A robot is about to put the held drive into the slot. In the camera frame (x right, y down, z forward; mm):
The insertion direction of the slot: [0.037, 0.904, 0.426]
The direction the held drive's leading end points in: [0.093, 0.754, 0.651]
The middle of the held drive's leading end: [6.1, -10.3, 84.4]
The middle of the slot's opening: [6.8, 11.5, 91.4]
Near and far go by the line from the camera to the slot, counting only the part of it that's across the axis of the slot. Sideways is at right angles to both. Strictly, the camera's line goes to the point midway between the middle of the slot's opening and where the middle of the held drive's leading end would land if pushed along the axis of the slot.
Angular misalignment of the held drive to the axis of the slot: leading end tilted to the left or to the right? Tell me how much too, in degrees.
2.3° right

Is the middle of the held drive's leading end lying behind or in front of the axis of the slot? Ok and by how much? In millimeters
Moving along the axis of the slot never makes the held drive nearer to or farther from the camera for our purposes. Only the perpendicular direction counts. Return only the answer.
2.9 mm behind

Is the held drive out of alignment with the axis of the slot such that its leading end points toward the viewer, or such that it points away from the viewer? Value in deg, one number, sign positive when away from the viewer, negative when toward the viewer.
+15.7
